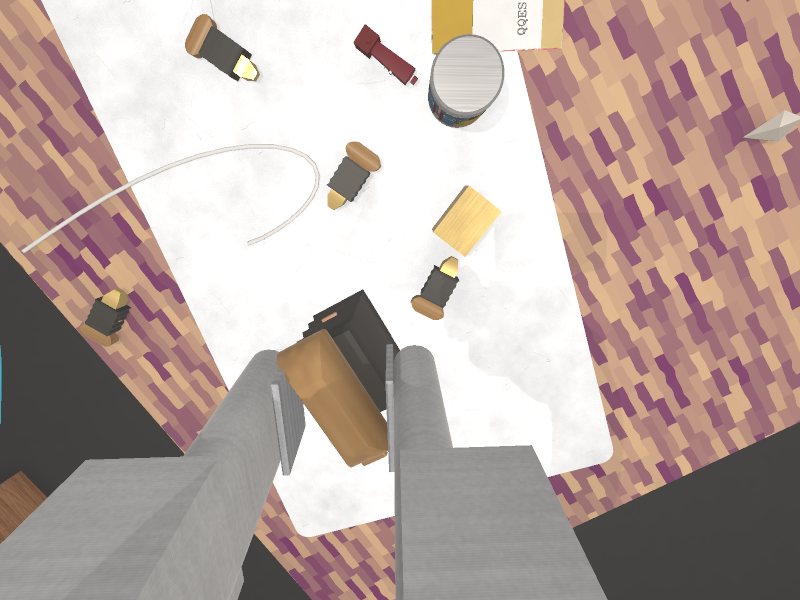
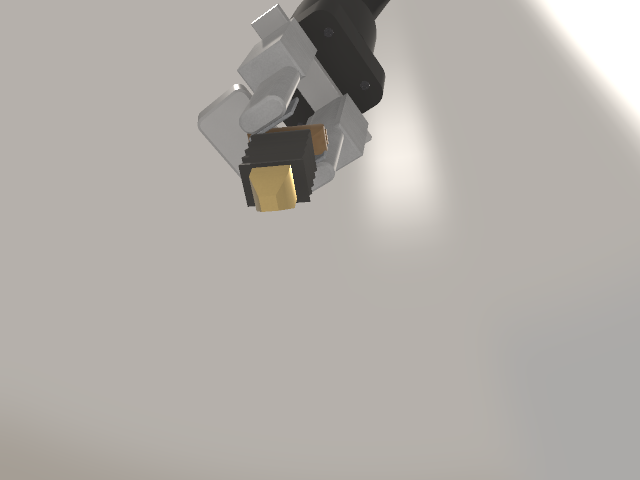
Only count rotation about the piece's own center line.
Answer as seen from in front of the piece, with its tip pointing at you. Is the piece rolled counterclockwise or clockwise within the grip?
clockwise
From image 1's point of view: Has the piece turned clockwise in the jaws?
no
